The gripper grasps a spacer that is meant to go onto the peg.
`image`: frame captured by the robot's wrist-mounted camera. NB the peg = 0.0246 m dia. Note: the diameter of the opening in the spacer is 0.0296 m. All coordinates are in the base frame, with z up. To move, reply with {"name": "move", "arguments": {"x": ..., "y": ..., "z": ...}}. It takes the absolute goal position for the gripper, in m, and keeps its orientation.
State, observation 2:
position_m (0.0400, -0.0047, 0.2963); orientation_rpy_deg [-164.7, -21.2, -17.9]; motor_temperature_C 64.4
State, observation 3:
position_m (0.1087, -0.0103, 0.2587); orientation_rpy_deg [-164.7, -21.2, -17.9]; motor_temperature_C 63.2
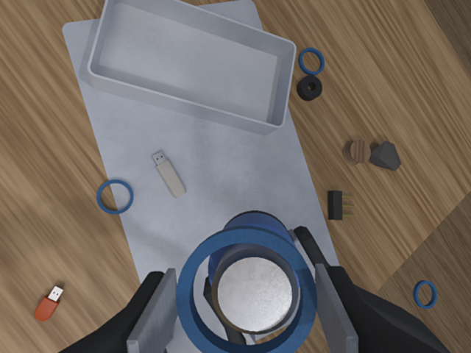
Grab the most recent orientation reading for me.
[-164.7, -21.2, -17.9]
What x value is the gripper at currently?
0.1087 m
